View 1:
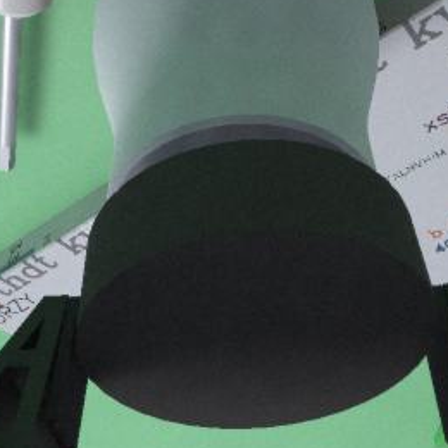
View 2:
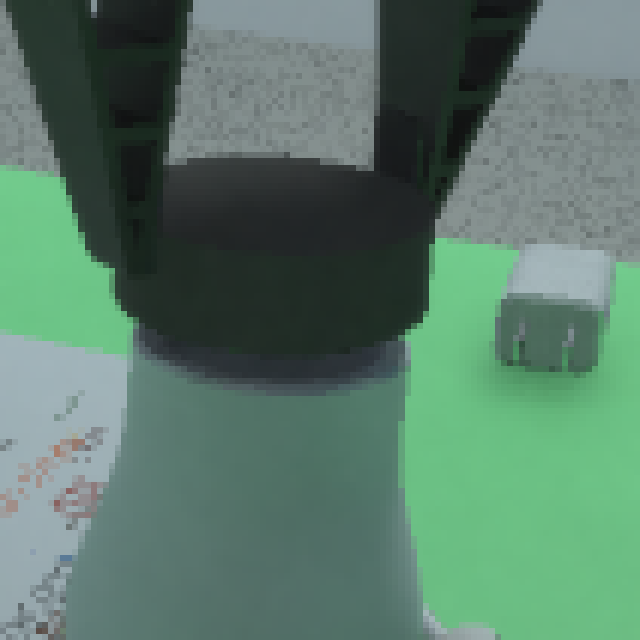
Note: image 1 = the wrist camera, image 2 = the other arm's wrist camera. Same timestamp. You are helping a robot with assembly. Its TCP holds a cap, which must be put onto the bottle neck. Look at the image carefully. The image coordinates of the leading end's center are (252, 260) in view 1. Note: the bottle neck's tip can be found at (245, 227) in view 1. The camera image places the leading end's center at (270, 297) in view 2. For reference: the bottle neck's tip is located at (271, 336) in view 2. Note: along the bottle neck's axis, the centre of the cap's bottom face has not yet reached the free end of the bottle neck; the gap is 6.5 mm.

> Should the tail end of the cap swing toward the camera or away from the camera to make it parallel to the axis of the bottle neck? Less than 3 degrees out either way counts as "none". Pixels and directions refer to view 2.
none
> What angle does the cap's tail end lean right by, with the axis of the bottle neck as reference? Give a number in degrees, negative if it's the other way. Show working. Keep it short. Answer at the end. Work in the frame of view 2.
Leading end at (270, 297)
10 mm back along its center line: (274, 236)
If it were straight, that would be at (275, 236)
The difference has a component of 1.2 px left
At about 6.47 px/mm, that's 1.2 / 6.47 = 0.2 mm
Its tail end leans asin(0.2 / 10) = 1° that way, so its leading end points right
Answer: -1
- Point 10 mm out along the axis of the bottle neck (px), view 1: (248, 277)
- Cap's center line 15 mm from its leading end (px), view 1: (259, 345)
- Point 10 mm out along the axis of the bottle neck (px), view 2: (277, 276)
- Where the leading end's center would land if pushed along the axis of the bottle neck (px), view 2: (266, 336)
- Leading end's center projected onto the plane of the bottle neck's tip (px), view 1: (250, 228)
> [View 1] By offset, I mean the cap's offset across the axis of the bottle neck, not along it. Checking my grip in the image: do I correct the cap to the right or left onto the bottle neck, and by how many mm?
Left, 0.7 mm
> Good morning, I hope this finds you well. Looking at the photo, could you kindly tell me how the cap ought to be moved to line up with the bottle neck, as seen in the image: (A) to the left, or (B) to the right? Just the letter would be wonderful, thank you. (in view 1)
A
